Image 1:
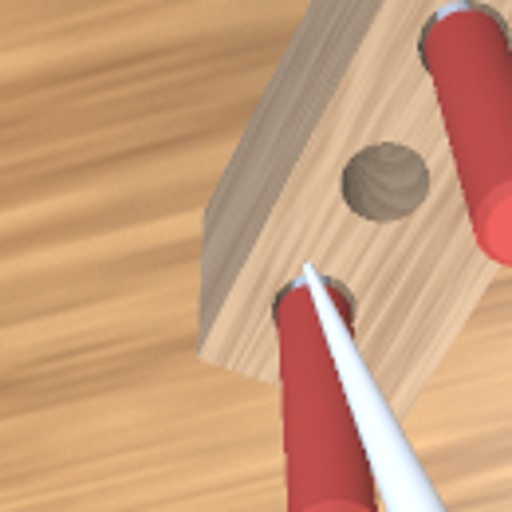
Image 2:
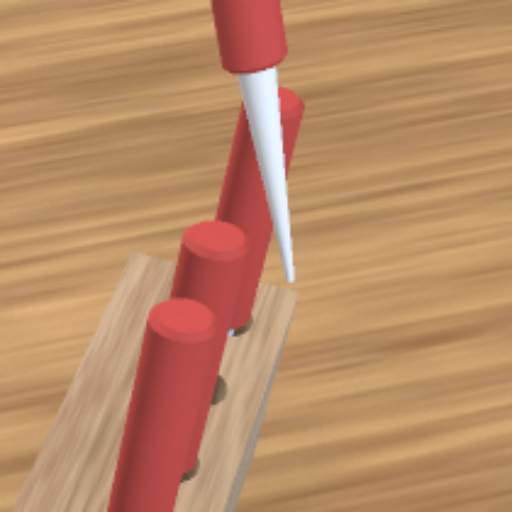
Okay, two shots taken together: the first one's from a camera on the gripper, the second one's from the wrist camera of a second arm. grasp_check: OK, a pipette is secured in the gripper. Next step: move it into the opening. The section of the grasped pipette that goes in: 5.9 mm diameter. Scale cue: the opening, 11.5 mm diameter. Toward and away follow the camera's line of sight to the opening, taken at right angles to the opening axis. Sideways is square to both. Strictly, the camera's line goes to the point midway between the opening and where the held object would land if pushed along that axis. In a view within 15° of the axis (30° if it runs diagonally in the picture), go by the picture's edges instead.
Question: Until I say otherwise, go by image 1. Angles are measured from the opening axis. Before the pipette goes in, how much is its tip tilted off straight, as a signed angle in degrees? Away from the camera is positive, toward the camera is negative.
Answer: -20°
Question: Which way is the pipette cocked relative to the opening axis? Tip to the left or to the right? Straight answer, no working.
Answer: Left
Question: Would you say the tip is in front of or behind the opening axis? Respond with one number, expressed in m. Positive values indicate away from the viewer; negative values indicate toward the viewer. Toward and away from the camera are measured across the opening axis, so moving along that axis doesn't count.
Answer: -0.0039
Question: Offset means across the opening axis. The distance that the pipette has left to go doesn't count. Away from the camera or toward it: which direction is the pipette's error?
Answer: Toward the camera.
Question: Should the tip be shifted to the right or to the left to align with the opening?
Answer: Right
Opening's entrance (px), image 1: (385, 182)
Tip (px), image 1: (307, 266)
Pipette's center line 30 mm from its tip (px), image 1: (404, 484)
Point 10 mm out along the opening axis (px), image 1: (392, 221)
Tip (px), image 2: (290, 280)
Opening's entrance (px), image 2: (194, 385)
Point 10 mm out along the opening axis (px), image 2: (204, 340)
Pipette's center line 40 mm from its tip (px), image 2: (252, 45)
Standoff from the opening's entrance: 0.0243 m
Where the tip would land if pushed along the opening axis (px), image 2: (259, 394)
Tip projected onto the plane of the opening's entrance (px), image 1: (300, 166)
